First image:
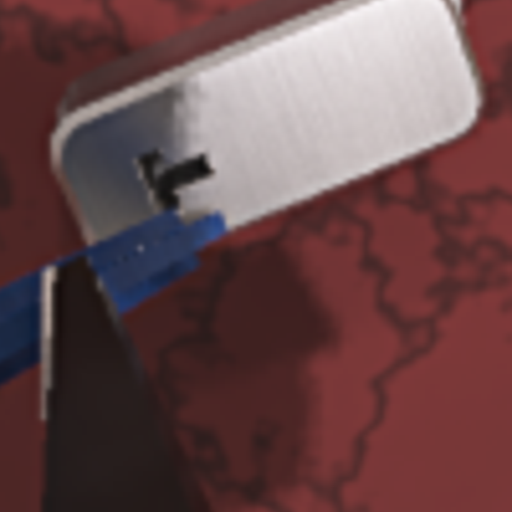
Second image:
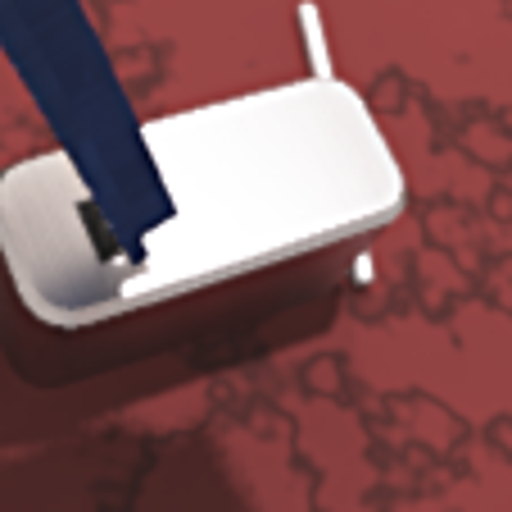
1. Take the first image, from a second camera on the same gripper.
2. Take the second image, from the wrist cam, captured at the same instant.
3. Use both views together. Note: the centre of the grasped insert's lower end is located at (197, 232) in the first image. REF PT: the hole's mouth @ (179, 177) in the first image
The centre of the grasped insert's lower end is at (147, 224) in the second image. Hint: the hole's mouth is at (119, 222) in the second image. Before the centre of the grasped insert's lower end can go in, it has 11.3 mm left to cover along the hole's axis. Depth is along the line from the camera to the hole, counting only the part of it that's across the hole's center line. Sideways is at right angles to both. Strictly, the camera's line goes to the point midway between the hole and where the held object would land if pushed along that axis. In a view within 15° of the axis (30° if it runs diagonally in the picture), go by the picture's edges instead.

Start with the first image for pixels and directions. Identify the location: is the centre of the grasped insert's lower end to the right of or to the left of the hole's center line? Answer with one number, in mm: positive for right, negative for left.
+1

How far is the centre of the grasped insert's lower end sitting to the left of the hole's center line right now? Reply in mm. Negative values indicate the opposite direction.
-1
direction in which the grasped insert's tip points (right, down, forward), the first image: [0.49, -0.22, 0.85]
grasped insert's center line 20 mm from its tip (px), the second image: (106, 146)

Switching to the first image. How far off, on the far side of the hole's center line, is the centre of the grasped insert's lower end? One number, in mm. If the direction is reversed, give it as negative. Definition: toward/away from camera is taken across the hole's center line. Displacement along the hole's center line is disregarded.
+6

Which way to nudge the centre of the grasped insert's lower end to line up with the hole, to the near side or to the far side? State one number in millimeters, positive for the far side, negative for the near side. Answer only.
-6

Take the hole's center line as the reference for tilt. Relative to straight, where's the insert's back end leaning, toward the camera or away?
It's leaning toward the camera.

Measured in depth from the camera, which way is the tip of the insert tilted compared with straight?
Away from the camera
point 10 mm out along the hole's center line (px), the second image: (129, 192)
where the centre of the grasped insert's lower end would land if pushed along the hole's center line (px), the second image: (134, 256)

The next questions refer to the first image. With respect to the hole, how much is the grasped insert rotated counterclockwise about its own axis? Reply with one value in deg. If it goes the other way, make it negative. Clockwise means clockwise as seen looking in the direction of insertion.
+5
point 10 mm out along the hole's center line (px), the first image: (182, 194)
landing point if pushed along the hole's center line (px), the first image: (193, 210)

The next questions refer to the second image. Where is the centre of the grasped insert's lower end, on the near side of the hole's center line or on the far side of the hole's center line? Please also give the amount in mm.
5 mm to the near side

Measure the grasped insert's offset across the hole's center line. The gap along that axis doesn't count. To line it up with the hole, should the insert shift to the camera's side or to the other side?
the other side
